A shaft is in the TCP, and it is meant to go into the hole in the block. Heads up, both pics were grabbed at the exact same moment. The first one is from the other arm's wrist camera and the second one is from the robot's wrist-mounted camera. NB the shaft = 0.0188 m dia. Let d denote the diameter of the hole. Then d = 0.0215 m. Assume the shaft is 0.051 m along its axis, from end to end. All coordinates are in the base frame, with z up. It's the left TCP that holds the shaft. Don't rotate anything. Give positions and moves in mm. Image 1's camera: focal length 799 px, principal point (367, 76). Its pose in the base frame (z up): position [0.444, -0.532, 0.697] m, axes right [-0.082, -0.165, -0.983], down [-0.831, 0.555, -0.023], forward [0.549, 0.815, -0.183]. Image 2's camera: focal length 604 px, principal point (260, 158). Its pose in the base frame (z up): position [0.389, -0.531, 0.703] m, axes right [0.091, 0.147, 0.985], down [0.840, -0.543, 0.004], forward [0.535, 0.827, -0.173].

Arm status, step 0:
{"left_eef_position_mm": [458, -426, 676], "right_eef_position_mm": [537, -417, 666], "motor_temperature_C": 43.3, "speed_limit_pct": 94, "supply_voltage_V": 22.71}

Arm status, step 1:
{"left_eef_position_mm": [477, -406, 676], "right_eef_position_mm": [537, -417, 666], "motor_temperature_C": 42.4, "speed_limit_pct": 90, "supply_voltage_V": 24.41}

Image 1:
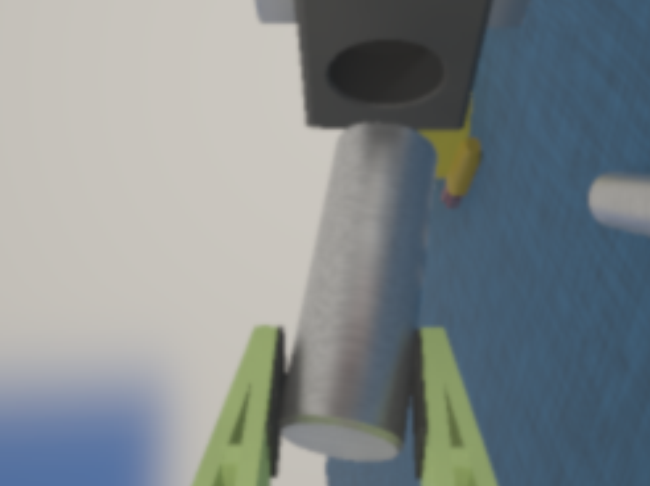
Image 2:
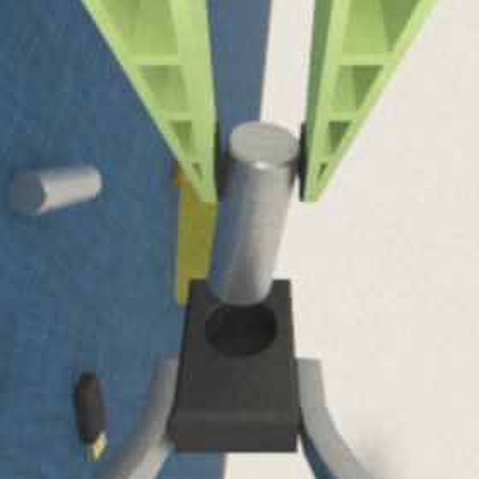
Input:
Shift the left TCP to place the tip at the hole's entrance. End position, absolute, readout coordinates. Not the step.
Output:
[489, -412, 676]

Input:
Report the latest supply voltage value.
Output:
24.41 V

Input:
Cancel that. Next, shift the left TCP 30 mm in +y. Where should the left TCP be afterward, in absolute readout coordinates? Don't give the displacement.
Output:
[477, -376, 676]
